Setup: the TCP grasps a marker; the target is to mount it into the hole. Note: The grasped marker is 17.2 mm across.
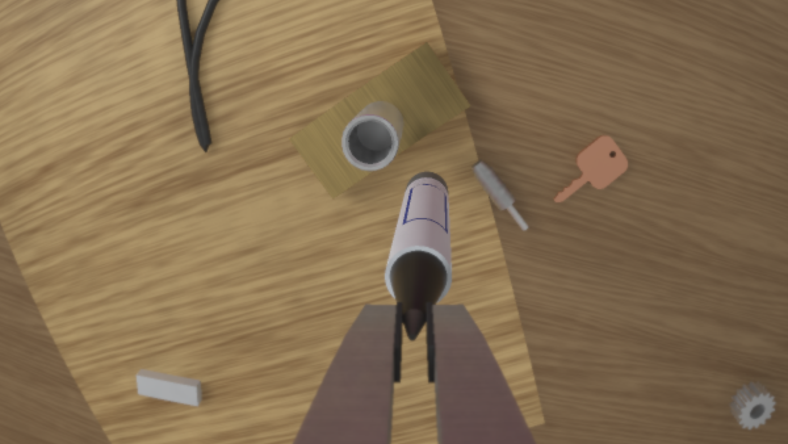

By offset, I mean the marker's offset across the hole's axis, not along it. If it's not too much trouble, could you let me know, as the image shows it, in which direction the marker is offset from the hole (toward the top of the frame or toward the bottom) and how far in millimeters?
Toward the bottom of the frame, 20.0 mm
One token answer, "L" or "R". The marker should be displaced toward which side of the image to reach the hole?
L
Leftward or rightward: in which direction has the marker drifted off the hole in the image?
Rightward
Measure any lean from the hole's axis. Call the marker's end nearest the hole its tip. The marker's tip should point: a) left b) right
a
